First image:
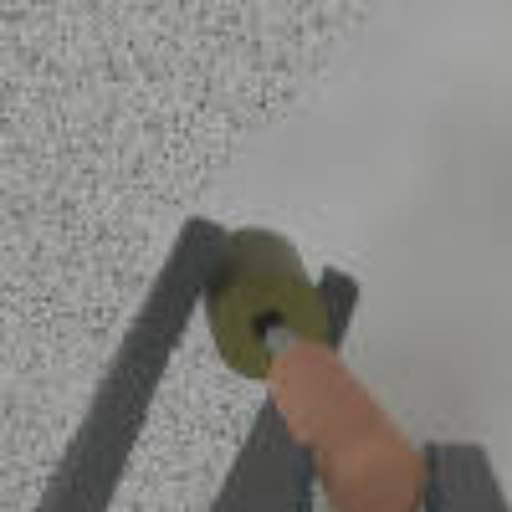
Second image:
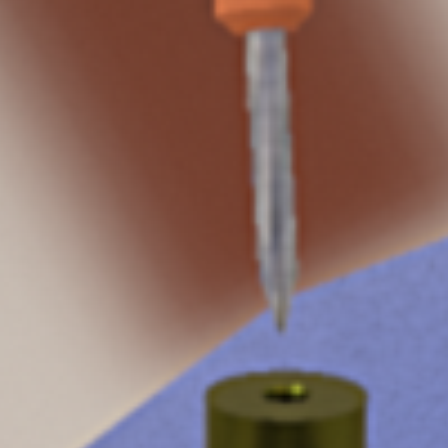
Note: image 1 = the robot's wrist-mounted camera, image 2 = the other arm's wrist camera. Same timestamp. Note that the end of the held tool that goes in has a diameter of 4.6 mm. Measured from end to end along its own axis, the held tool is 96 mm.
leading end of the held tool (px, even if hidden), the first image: (275, 332)
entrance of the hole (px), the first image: (269, 327)
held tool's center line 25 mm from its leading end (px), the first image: (295, 361)
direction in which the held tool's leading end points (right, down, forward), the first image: [-0.17, -0.24, 0.96]
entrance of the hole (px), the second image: (286, 393)
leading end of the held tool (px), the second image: (281, 333)
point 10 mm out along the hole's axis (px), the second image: (286, 315)
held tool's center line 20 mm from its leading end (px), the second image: (272, 167)
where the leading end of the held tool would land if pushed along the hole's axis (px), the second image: (281, 390)
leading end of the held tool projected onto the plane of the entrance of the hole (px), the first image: (270, 318)

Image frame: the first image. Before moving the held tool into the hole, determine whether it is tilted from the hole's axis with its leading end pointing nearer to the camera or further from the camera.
further

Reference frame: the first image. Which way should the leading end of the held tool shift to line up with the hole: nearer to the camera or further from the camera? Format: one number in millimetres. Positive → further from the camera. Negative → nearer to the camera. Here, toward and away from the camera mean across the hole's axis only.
1.5

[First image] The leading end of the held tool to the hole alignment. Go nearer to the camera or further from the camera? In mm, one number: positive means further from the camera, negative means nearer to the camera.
1.5
